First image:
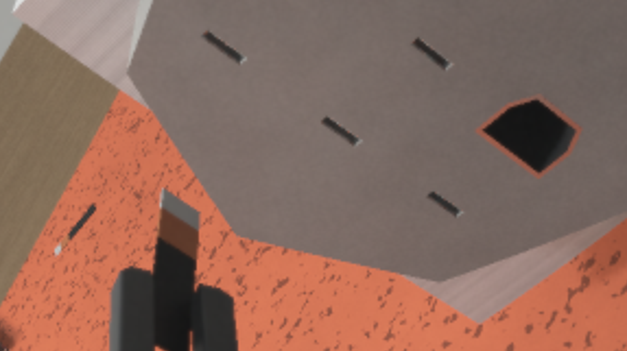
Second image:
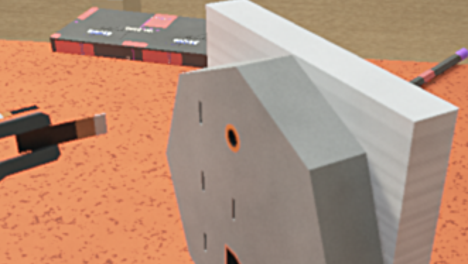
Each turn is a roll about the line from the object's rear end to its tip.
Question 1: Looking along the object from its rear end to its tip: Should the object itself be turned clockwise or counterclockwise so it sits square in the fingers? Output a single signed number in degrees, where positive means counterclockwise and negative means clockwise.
21
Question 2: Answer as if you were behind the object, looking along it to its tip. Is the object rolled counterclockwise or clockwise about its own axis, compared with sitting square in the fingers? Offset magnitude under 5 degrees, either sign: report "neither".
clockwise
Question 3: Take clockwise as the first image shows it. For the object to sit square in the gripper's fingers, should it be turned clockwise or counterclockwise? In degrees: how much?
21 degrees counterclockwise
